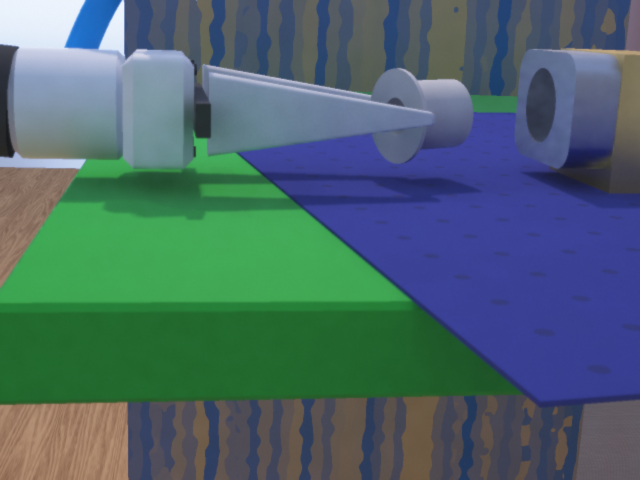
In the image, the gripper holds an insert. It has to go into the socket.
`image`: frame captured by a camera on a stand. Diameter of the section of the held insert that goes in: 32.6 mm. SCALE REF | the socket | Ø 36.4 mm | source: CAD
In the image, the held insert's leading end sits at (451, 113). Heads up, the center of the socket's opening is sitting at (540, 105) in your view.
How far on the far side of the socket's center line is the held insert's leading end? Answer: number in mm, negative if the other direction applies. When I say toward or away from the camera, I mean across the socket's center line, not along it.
+0.1
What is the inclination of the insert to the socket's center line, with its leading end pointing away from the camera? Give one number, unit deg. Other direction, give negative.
+21
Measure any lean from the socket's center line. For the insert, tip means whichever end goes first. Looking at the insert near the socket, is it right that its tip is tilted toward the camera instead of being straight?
No
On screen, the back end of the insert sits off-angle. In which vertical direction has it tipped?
Down
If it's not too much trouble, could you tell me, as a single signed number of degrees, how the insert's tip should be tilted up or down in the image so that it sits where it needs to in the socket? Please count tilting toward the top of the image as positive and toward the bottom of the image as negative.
-3°
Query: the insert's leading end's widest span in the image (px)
68 px
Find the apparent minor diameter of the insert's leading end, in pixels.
42 px
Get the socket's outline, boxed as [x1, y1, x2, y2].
[526, 68, 555, 142]
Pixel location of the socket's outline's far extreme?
(526, 105)
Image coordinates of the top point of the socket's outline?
(542, 67)
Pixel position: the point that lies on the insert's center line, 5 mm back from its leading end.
(443, 113)
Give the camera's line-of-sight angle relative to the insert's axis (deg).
52°
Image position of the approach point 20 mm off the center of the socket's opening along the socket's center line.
(501, 104)
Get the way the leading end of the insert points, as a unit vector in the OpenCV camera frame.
[0.86, -0.11, 0.49]
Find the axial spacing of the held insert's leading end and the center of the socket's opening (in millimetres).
45.1 mm
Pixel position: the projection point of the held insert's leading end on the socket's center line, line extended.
(452, 103)
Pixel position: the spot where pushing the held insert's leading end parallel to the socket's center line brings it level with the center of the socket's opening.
(539, 115)
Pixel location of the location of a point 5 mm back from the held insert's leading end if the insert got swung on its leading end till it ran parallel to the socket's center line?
(441, 113)
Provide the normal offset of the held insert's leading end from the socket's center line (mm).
4.9 mm
